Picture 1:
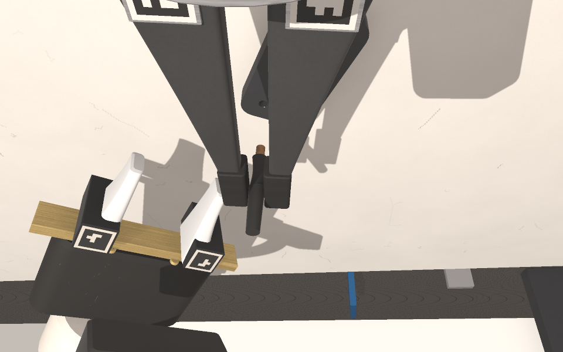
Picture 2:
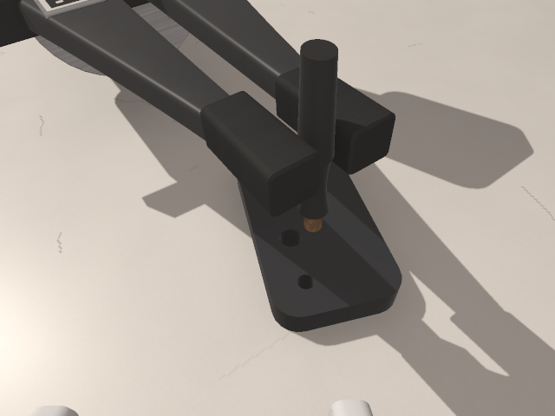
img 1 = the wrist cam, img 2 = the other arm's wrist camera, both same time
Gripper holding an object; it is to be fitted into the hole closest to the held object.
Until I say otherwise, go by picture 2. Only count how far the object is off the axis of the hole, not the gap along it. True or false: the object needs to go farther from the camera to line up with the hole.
True
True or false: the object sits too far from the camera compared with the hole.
False
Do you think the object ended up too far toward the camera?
Yes
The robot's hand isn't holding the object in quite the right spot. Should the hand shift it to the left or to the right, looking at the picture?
It should shift it to the left.
